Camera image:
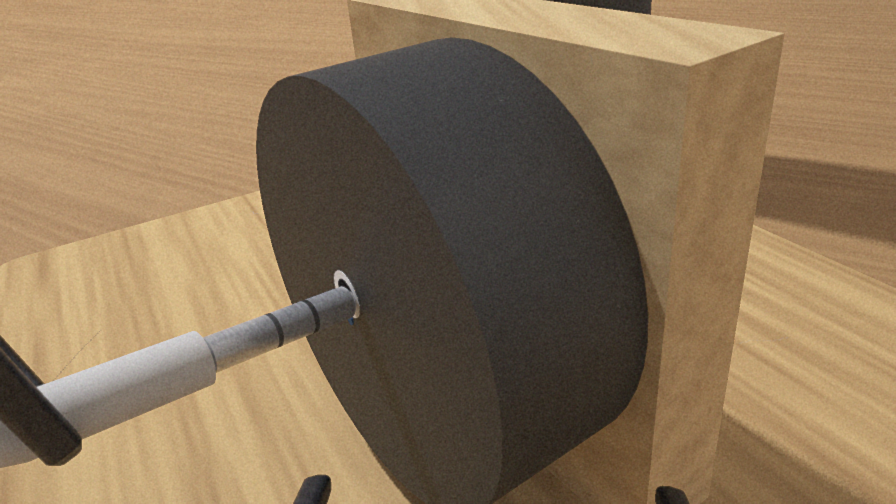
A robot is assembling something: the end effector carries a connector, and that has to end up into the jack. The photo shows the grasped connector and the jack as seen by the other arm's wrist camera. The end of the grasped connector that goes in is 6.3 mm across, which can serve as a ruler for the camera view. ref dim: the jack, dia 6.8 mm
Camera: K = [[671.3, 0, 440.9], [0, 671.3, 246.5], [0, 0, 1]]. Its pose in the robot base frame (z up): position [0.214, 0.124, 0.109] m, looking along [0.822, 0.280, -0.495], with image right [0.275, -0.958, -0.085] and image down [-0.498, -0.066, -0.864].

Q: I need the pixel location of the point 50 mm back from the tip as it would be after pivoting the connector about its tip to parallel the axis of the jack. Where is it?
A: (73, 422)
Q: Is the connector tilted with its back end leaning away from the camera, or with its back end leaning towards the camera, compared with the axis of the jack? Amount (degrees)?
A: towards, 12°
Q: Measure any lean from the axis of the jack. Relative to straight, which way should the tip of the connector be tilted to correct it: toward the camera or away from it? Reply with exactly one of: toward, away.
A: toward
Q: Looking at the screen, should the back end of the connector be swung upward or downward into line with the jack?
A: downward
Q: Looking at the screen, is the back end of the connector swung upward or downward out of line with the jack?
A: upward
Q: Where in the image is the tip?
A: (349, 300)
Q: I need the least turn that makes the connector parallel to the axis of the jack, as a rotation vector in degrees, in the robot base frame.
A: [-5, -7, -8]
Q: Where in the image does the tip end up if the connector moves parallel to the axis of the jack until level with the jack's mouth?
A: (352, 299)
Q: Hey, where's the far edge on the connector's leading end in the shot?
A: (344, 302)
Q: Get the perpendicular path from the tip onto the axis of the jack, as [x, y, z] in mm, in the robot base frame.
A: [1.4, 1.7, 0.1]
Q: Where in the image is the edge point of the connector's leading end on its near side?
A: (355, 298)
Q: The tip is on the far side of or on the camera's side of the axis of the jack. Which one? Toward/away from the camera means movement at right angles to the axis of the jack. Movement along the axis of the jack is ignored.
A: camera's side
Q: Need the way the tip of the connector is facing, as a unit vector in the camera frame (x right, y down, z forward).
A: [0.72, -0.26, 0.64]
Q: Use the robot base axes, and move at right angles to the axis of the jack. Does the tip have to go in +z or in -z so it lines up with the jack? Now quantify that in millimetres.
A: 0 mm
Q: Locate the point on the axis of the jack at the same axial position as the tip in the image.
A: (344, 295)
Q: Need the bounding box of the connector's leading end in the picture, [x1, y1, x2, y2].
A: [342, 289, 356, 311]
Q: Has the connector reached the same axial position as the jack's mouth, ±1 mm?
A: yes
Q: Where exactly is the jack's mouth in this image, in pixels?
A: (346, 294)
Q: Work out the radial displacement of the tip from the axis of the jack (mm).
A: 2 mm
